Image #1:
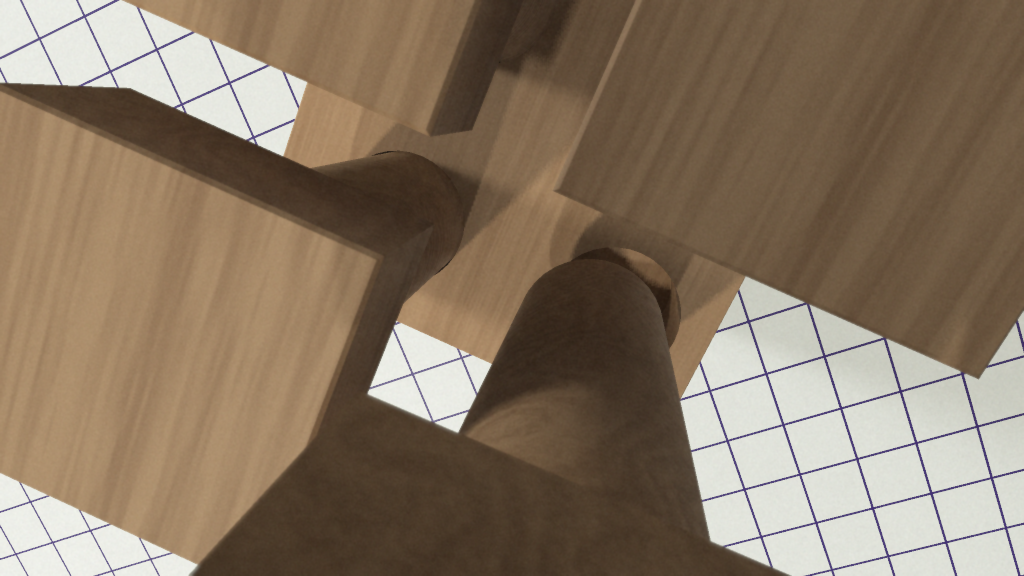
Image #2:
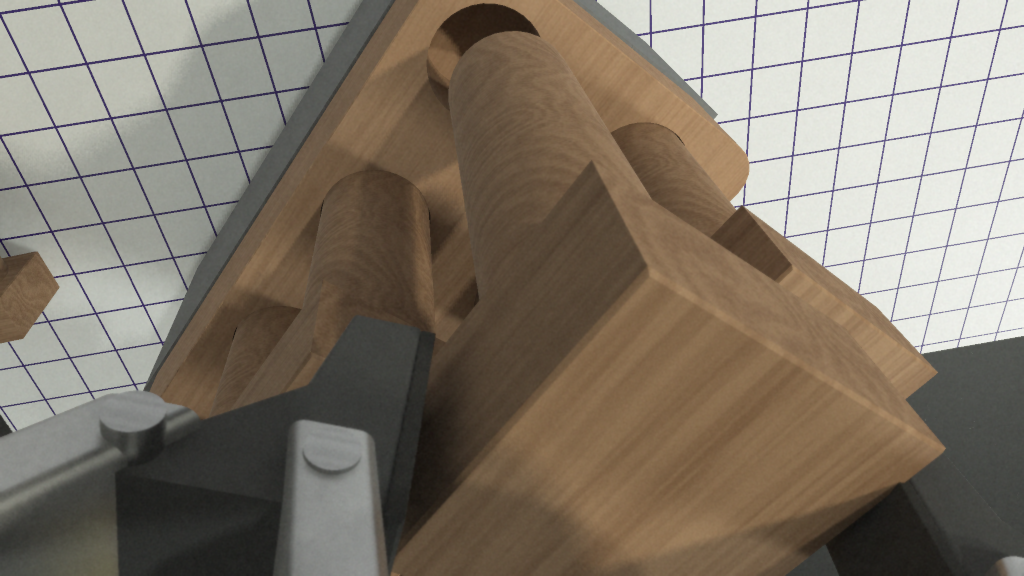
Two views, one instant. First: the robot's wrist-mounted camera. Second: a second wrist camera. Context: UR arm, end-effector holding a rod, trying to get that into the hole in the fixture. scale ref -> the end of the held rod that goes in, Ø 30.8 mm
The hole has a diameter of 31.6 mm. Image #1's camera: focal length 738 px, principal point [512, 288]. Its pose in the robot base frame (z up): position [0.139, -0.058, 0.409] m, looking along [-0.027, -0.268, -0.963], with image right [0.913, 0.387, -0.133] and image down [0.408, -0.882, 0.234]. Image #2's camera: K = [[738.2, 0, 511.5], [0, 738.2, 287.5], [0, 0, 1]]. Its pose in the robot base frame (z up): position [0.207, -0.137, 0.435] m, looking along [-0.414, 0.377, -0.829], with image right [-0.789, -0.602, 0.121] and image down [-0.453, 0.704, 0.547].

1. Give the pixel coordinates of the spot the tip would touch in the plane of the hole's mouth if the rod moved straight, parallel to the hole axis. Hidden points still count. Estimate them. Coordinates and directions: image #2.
[503, 73]
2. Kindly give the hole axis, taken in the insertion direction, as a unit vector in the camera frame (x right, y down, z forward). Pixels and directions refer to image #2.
[-0.12, -0.55, 0.83]
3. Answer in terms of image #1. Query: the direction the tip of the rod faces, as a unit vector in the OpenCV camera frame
[0.14, -0.23, 0.96]
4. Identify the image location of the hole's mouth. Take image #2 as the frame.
[486, 65]
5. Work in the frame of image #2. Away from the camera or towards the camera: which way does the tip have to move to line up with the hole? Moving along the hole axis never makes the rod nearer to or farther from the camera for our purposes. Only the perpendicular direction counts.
towards
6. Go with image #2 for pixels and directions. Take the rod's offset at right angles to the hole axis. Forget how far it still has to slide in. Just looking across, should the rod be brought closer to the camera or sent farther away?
closer
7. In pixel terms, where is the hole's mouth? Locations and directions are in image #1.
[611, 313]
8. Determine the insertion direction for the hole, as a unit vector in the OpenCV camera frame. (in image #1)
[0.13, -0.23, 0.96]
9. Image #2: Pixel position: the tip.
[510, 92]
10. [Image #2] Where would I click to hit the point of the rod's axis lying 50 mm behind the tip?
[541, 178]
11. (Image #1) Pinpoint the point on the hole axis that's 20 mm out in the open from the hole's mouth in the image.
[611, 339]
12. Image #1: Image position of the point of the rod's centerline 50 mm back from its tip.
[577, 423]
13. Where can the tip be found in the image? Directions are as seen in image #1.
[589, 327]
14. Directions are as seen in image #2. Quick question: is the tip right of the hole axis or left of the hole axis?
right
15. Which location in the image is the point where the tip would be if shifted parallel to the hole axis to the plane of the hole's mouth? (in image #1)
[591, 308]
